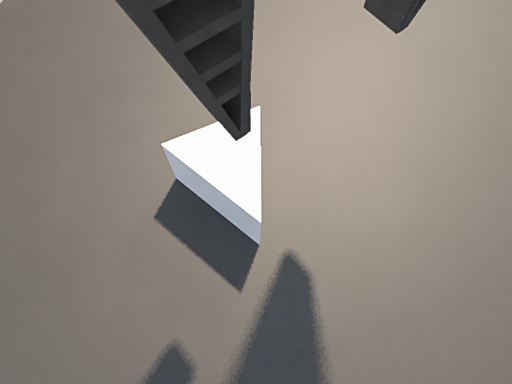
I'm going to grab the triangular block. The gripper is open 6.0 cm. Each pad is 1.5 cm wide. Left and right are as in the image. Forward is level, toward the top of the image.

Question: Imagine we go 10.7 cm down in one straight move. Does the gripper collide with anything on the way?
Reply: Yes.
